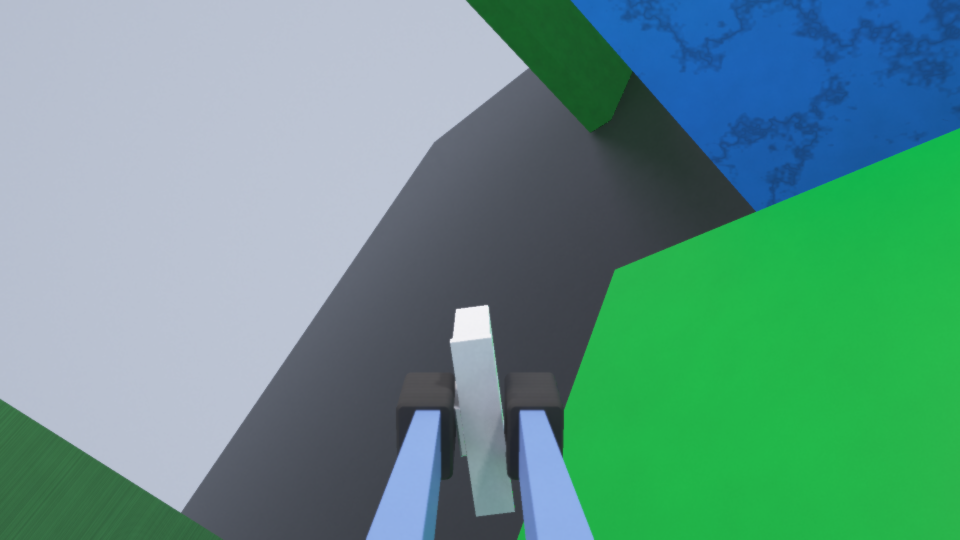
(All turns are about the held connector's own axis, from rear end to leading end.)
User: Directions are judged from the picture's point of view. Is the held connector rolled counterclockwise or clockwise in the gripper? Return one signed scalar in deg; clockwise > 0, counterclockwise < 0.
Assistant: -8
